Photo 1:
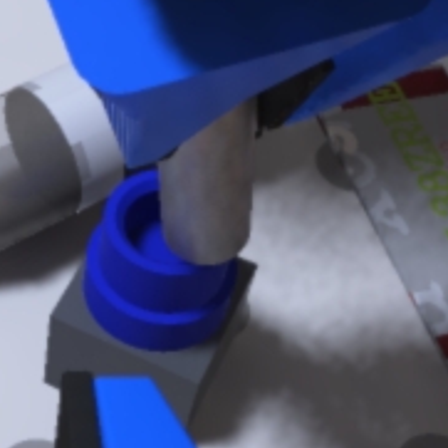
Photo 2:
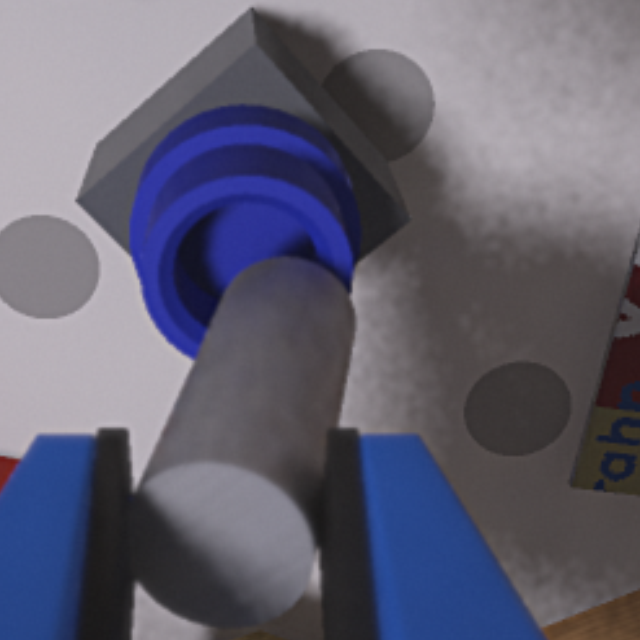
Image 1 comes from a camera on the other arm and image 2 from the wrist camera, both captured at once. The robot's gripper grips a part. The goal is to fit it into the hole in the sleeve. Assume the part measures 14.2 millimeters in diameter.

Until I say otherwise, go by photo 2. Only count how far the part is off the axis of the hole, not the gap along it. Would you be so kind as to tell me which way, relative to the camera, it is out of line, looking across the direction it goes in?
Away from the camera

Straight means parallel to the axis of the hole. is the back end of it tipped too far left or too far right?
left

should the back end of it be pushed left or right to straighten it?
right

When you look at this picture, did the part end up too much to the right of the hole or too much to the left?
right
